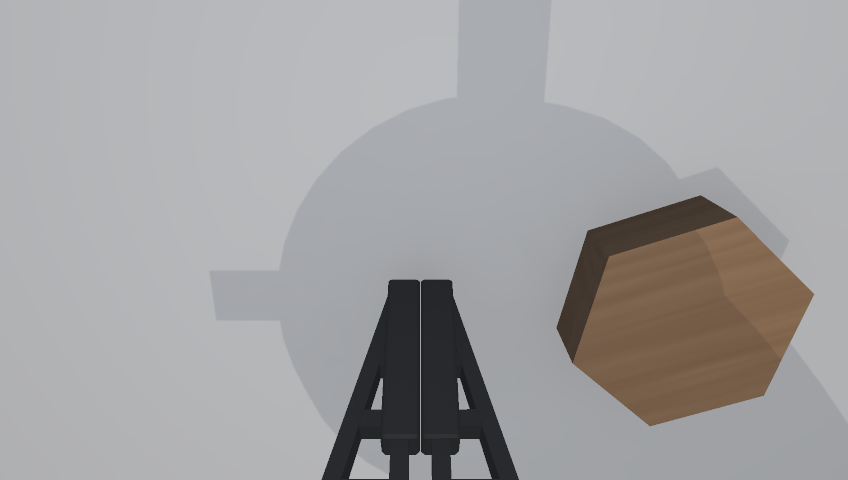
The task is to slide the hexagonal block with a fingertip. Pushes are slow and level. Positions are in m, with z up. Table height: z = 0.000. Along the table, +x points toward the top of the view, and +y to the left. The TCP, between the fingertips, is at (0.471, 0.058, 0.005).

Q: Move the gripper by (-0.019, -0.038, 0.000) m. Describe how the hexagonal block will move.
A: It slides, and turns counterclockwise by about 25° (seen from above).

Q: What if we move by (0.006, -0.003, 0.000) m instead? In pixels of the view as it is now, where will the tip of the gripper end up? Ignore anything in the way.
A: (432, 262)
